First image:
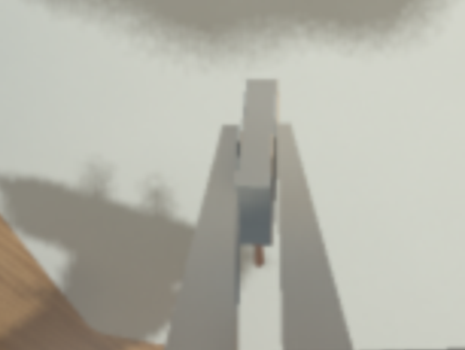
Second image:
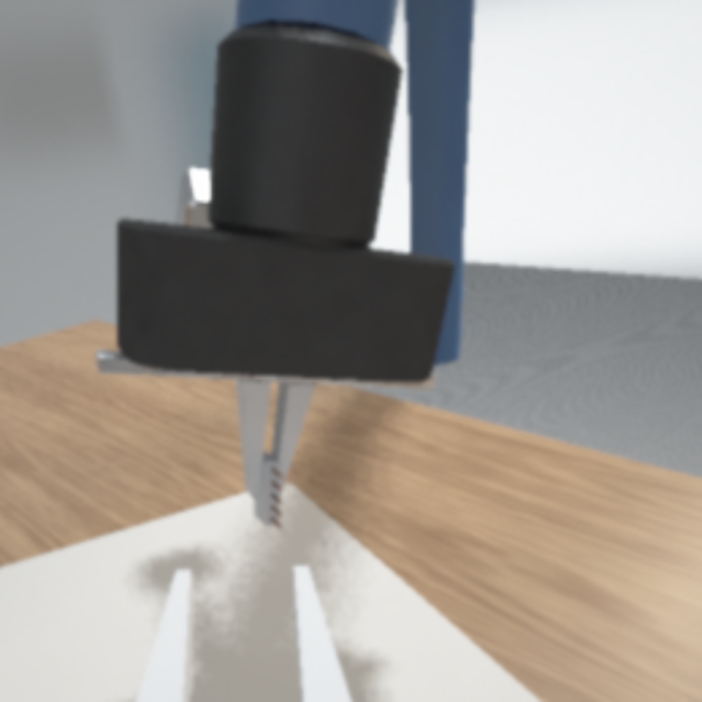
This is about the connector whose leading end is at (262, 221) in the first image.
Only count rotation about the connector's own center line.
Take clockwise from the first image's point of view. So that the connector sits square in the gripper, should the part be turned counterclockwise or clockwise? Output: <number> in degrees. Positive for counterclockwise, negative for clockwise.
4.2

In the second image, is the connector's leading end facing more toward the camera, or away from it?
toward

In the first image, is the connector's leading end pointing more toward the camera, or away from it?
away
